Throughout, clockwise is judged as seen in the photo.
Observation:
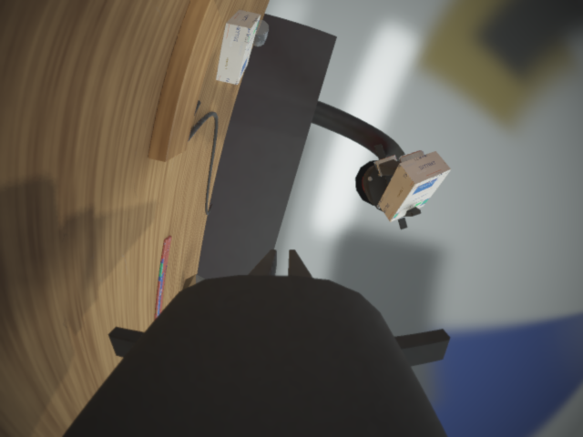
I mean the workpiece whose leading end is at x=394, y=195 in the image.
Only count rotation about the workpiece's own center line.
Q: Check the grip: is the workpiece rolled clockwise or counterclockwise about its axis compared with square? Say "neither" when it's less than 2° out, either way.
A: Counterclockwise
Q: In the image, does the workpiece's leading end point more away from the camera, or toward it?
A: Toward
